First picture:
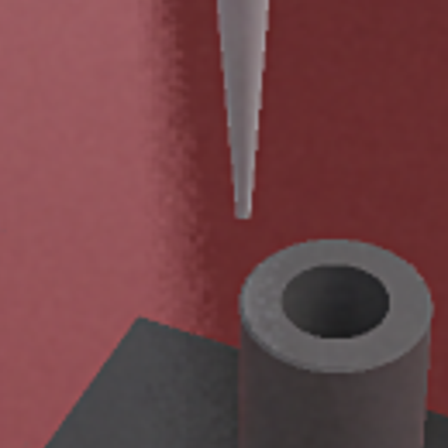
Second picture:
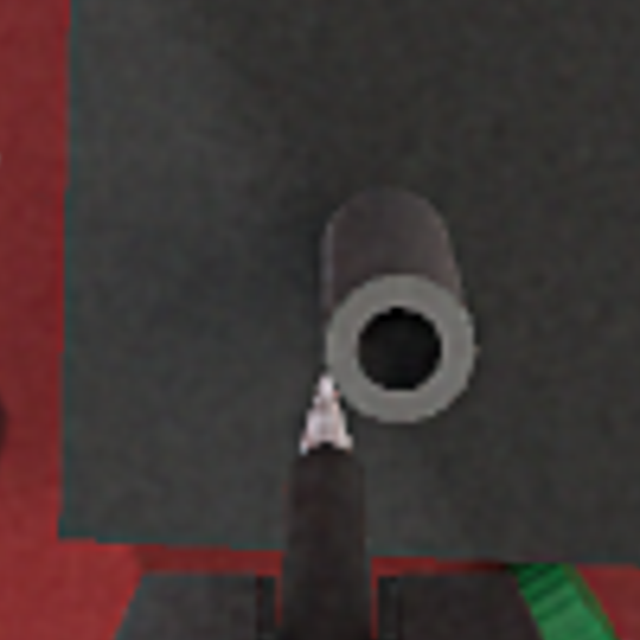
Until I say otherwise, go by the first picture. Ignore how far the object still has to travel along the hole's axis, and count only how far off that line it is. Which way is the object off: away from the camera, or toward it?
away
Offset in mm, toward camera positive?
-1.8 mm
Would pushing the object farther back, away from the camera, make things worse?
Yes
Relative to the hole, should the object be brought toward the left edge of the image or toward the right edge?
It should be brought toward the right edge.
